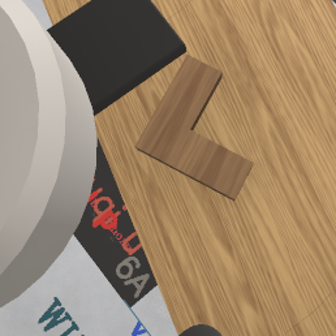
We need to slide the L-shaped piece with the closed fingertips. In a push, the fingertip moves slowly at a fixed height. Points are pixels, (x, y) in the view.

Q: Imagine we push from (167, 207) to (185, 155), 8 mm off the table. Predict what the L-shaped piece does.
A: It slides along with almost no turn.
